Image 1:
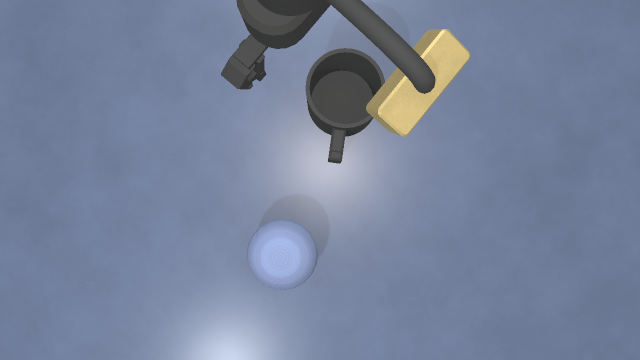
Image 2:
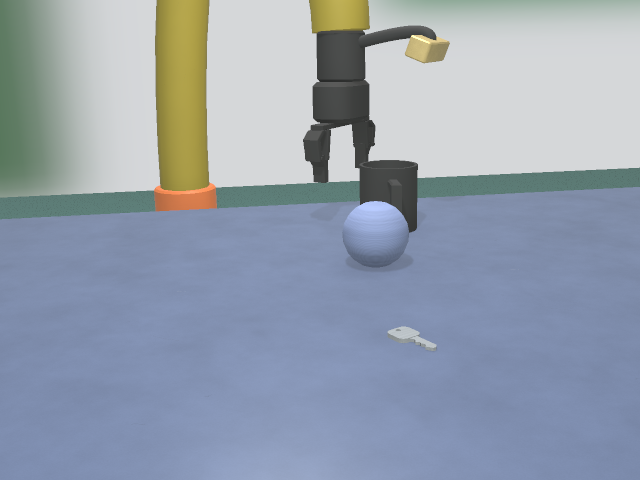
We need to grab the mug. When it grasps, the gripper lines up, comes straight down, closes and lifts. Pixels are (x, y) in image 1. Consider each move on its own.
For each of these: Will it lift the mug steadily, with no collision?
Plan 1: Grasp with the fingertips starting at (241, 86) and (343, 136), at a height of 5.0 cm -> No
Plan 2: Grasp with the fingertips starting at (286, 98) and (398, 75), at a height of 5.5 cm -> Yes
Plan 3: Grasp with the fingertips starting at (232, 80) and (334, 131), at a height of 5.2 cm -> No
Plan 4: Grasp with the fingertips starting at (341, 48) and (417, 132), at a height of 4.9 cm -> No
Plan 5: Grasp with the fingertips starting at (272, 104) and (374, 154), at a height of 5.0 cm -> Yes
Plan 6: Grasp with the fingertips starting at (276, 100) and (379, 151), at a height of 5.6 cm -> Yes
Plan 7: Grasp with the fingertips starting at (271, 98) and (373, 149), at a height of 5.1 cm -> Yes
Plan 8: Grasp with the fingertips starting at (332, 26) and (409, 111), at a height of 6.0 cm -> No
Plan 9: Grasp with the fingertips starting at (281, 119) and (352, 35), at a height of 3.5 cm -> No
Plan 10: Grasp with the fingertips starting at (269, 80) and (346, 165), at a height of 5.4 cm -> Yes
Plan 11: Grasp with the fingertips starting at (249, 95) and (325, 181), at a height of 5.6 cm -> No
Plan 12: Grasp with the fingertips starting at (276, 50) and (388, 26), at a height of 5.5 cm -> No
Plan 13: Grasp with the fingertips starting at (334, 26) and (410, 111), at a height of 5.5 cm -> No
